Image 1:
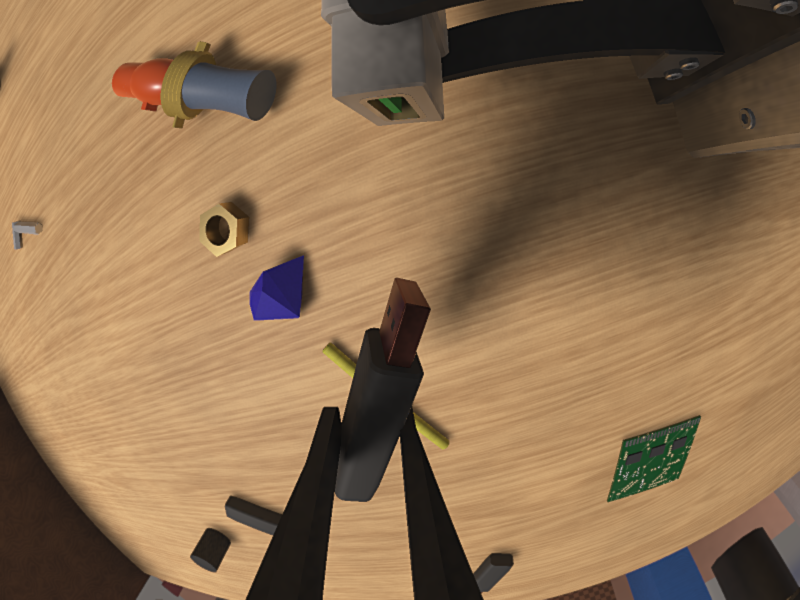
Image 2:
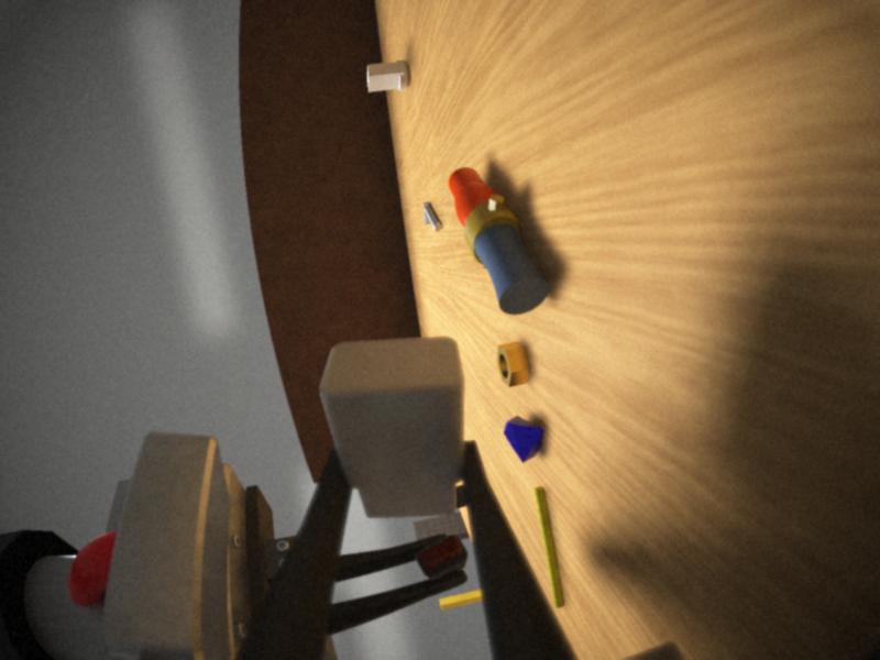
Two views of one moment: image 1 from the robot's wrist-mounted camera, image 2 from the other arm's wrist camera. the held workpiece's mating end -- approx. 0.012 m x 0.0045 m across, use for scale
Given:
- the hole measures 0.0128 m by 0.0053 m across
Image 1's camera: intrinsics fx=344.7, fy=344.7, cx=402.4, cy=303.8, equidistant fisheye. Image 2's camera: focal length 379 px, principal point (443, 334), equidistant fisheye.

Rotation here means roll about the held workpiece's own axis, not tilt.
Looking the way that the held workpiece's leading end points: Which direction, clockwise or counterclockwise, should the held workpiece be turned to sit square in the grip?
Counterclockwise
